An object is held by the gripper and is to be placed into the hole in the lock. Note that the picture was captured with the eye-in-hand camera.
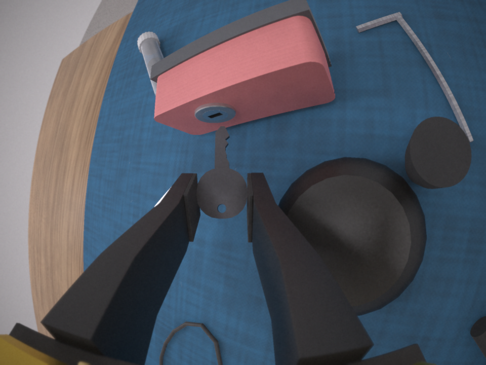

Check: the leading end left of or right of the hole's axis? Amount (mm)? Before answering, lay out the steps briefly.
Leading end at (222, 127), hole at (215, 115)
Gap along the axis ≈ 7.5 mm
Pushed straight in, it lands at (222, 113)
Its miss has a component of 7.2 px right
Scale that way ≈ 2.01 px/mm
Offset = 7.2 / 2.01 = 3.6 mm
Final answer: right, 3.6 mm

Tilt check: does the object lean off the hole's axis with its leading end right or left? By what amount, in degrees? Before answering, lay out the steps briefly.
Leading end at (222, 127)
30 mm back along its center line: (222, 189)
If it were straight, that would be at (225, 189)
The difference has a component of 3.5 px left
At about 2.18 px/mm, that's 3.5 / 2.18 = 1.6 mm
Its back end leans asin(1.6 / 30) = 3° that way, so its leading end points right
Final answer: right, 3 degrees

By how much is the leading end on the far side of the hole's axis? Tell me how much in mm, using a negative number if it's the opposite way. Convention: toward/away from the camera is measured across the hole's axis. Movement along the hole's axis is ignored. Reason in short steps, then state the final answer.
Leading end at (222, 127), hole at (215, 115)
Gap along the axis ≈ 7.5 mm
Pushed straight in, it lands at (222, 113)
Its miss has a component of 1.8 px towards the camera
Scale that way ≈ 0.83 px/mm
Offset = 1.8 / 0.83 = 2.2 mm
Final answer: -2.2
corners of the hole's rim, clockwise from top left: (207, 116), (219, 112), (223, 114), (211, 118)
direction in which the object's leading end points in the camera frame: [0.00, -0.99, 0.13]
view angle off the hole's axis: 66 degrees
